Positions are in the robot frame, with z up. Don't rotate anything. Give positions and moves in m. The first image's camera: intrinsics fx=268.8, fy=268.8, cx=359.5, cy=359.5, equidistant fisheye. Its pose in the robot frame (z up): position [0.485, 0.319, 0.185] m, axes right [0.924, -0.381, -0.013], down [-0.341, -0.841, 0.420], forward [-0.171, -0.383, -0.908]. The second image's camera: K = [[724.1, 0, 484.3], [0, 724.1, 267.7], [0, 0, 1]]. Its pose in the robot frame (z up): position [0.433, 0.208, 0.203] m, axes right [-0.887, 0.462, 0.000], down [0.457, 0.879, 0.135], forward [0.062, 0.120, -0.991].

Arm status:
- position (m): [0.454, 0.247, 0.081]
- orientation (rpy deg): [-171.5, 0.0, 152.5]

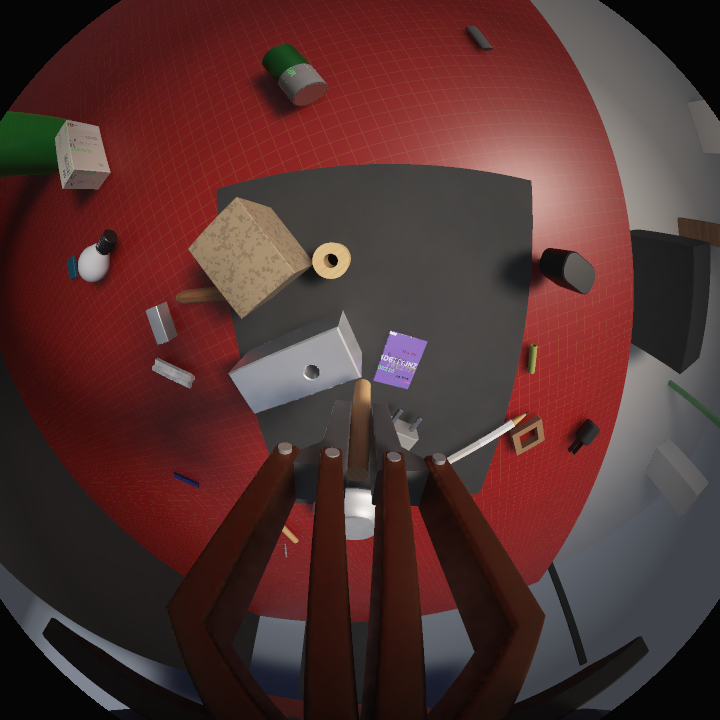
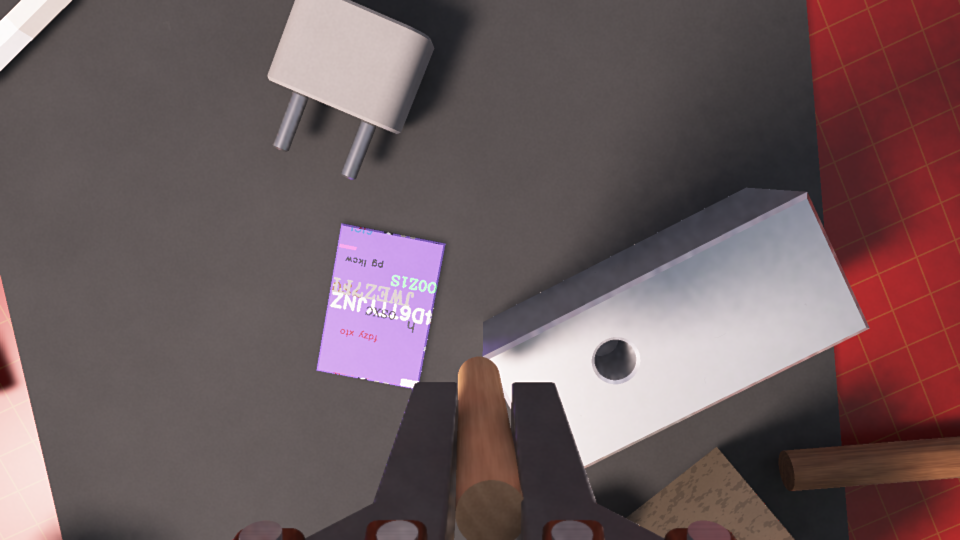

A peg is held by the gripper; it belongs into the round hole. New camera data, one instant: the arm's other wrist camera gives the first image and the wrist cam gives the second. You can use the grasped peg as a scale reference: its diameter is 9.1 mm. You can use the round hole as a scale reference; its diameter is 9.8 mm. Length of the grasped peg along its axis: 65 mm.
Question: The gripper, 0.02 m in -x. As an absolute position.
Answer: [0.434, 0.247, 0.081]
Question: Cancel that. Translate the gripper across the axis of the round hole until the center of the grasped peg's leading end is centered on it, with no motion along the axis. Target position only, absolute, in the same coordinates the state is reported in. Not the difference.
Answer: [0.426, 0.261, 0.081]
